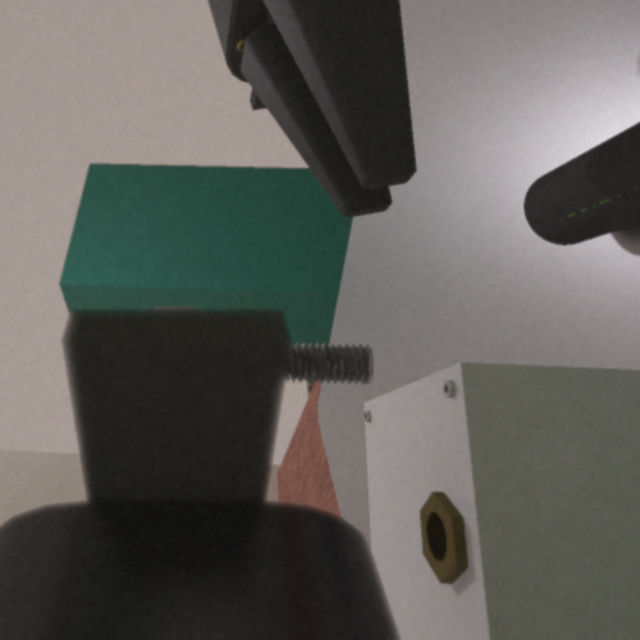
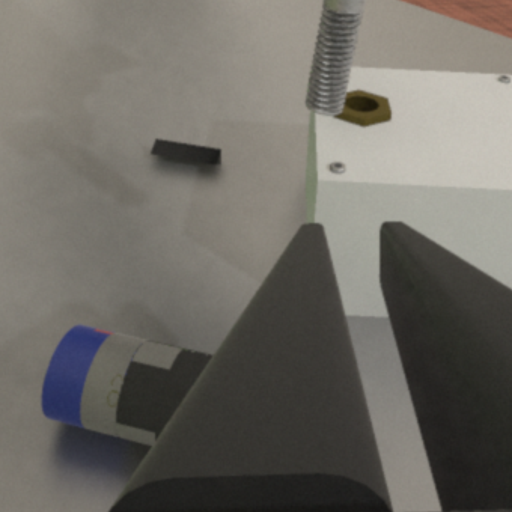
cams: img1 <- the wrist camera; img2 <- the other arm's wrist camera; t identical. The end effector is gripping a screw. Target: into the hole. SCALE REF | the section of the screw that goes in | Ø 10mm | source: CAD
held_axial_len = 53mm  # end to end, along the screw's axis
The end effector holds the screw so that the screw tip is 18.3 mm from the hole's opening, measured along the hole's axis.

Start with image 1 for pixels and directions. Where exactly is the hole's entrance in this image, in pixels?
x=436, y=536
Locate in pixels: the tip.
x=369, y=364
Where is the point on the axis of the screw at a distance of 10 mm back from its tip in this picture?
x=325, y=363
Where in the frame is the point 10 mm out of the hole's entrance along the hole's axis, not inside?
x=393, y=533
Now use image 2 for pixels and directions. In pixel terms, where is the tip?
x=323, y=106
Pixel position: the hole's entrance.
x=361, y=103
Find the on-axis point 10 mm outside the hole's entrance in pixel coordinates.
x=364, y=75
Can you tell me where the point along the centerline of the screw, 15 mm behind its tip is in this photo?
x=334, y=52
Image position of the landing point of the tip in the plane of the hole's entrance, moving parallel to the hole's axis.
x=318, y=168
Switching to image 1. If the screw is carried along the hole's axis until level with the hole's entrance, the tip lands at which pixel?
x=448, y=367
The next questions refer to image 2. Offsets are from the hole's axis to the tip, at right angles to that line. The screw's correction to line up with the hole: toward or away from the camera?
Away
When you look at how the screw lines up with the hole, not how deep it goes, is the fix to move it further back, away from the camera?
Yes
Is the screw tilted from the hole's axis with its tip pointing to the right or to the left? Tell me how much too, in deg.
6° left
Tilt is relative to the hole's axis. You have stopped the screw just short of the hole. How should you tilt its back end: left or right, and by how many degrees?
Left, 6°
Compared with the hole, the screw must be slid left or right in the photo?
Right
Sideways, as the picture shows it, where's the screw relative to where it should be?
Too far left
